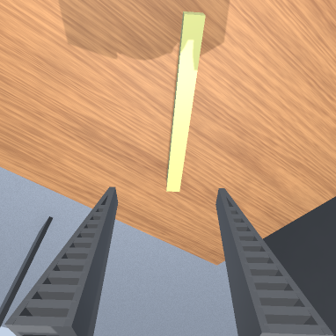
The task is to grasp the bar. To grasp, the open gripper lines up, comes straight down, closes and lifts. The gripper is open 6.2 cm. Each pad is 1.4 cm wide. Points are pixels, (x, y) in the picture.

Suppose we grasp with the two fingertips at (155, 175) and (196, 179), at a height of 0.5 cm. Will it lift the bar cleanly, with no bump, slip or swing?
Yes.
